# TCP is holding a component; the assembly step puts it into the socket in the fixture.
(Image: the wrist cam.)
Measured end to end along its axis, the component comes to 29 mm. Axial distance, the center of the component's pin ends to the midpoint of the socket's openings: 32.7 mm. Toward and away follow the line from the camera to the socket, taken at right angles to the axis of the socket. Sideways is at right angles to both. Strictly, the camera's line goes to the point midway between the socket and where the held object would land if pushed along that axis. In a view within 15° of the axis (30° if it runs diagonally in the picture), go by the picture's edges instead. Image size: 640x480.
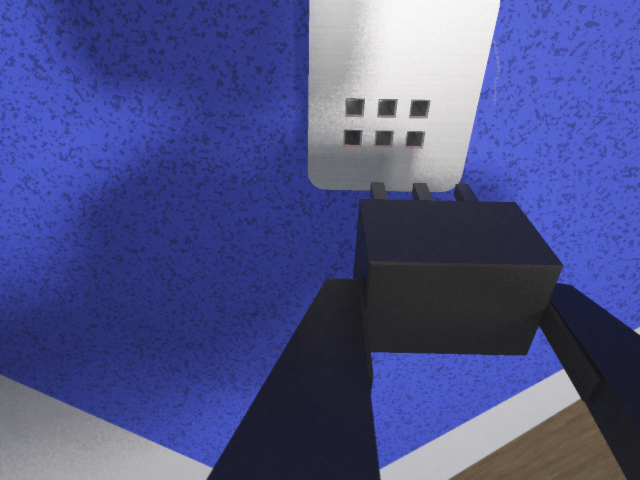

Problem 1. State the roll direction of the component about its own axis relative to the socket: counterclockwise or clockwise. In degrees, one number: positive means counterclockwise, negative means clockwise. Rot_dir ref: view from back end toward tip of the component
0

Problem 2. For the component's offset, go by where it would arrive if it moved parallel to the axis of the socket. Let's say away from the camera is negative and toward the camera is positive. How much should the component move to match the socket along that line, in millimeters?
+5.6 mm

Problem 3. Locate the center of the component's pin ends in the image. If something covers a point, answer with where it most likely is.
(415, 206)

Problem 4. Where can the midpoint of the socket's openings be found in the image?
(385, 124)

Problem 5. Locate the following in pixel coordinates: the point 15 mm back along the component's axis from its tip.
(432, 252)

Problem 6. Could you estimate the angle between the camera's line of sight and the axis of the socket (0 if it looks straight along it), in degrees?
21

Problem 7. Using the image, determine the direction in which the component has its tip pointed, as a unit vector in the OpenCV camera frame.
[0.01, -0.54, 0.84]

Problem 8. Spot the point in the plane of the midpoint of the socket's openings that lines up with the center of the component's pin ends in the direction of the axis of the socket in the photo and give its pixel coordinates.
(392, 143)

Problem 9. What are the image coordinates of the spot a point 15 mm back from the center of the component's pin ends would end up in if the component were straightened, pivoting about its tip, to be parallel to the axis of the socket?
(432, 252)

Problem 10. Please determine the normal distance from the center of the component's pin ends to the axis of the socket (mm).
5.6
